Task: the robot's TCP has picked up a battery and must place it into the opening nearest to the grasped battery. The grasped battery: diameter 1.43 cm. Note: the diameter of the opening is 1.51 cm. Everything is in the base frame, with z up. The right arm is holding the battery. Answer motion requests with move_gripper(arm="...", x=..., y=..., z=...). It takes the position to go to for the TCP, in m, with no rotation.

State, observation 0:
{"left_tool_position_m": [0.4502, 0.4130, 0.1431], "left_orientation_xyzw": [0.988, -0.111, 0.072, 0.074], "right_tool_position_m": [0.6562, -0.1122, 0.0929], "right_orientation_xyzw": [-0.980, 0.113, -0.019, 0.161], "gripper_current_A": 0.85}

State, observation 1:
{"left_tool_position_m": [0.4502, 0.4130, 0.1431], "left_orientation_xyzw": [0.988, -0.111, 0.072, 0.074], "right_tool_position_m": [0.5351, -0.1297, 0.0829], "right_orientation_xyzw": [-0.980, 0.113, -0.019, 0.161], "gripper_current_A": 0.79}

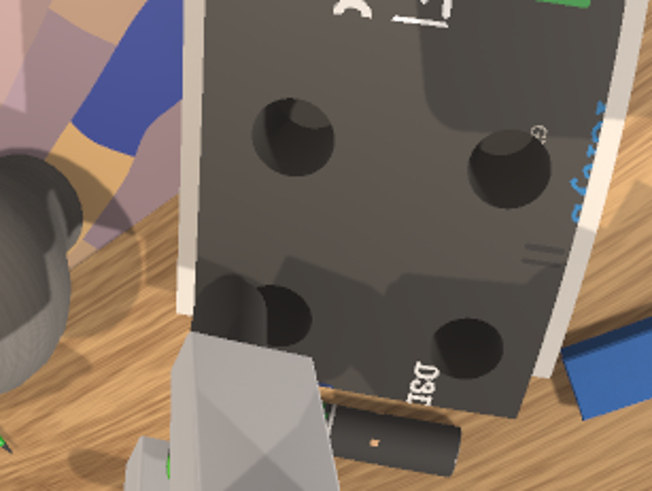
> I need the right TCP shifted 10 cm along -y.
move_gripper(arm="right", x=0.5351, y=-0.2297, z=0.0829)

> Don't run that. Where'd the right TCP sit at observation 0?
[0.6562, -0.1122, 0.0929]

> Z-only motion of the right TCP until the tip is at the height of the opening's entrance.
move_gripper(arm="right", x=0.5351, y=-0.1297, z=0.0791)
